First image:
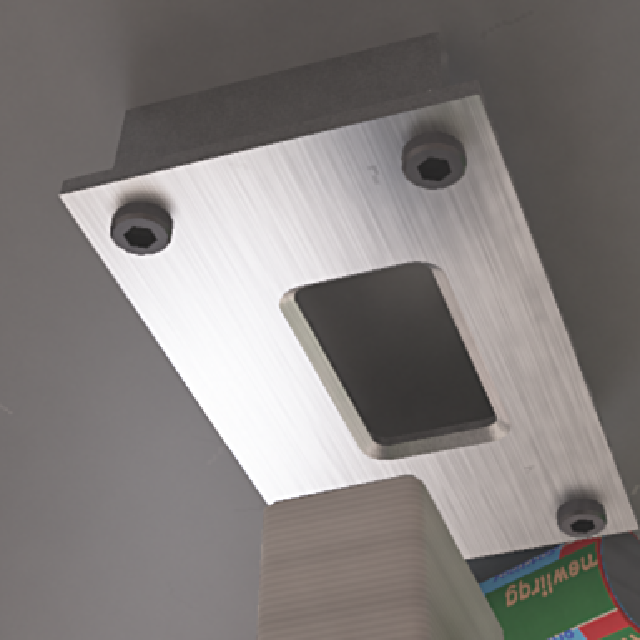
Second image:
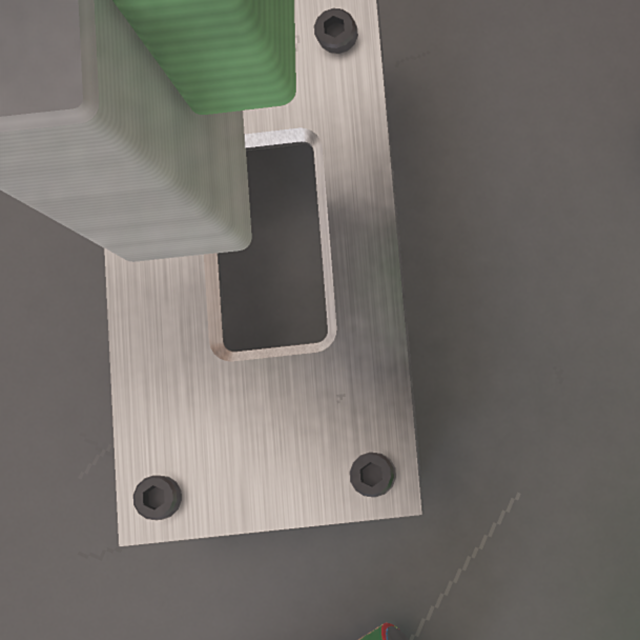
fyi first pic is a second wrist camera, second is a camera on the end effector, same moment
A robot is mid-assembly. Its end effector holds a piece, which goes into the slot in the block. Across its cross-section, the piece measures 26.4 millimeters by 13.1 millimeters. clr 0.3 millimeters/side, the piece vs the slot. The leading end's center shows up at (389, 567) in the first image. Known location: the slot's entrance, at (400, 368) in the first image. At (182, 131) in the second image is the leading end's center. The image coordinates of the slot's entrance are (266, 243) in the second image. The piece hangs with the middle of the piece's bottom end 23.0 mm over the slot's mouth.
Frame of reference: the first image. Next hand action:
Shift the piece 1.3 mm right and 4.2 mm to the far side. Then slide it straight in.
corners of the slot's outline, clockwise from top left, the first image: (288, 298), (427, 268), (501, 432), (376, 455)
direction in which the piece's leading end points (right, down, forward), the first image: [-0.01, -0.61, 0.79]
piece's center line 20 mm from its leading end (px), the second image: (66, 16)
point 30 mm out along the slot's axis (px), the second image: (150, 143)
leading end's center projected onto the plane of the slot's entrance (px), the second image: (263, 209)
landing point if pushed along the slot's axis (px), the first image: (386, 341)
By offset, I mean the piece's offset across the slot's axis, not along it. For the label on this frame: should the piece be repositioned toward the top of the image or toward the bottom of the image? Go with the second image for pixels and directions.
Bottom
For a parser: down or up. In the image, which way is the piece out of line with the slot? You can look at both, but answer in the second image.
up
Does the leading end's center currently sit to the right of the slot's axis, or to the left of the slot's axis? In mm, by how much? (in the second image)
left, 0.5 mm
